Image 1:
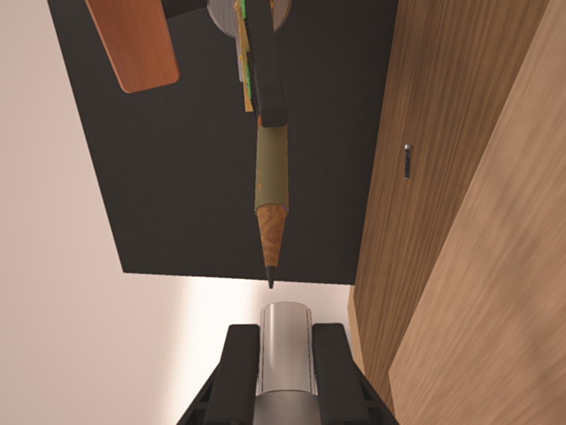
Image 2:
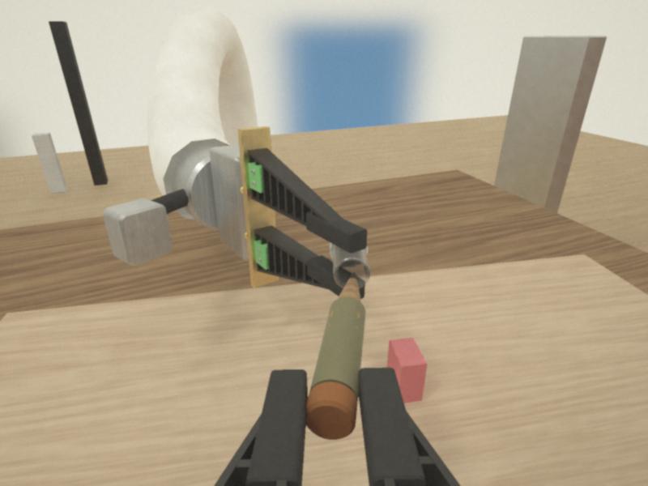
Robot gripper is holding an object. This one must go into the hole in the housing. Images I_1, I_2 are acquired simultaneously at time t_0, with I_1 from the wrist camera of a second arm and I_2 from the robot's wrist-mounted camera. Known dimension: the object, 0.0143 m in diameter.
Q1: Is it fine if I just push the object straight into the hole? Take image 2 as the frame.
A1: Not yet. Swing the object's rear end 8 deg to the right, pivoting on its leading end. Move the object 1 mm to the left and 5 mm further from the camera. Then guide it straight in.
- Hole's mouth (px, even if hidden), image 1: (285, 311)
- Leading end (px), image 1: (271, 288)
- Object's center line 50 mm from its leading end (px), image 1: (271, 179)
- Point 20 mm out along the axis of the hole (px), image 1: (285, 263)
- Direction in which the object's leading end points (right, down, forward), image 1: [0.01, 0.86, -0.51]
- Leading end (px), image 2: (353, 273)
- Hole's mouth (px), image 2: (351, 274)
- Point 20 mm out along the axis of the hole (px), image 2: (354, 295)
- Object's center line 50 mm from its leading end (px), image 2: (343, 338)
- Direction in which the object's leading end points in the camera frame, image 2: [0.14, -0.39, 0.91]
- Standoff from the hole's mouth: 9 mm
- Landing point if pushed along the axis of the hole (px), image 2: (352, 264)
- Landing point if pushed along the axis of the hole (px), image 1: (270, 312)
